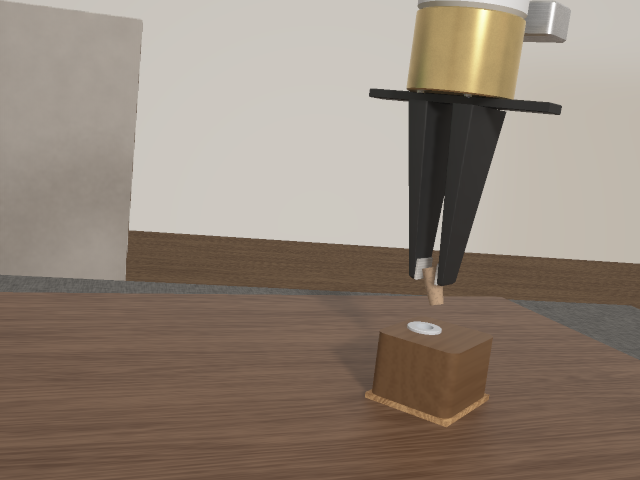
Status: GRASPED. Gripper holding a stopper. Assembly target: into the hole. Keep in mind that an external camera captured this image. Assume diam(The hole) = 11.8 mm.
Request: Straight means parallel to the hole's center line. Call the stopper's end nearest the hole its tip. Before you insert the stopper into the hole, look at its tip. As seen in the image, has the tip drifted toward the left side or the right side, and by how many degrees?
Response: The right side, 16.4 degrees
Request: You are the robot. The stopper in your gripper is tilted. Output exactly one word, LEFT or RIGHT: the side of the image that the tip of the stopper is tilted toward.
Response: RIGHT
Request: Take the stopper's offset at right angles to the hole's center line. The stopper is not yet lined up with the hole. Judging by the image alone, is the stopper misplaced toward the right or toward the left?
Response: Toward the right
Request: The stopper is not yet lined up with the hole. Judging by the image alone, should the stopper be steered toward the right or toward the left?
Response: Toward the left
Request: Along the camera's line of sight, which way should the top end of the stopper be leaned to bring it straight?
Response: Toward the camera
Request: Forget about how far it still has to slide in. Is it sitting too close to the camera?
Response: No
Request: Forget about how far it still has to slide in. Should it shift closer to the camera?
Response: Yes
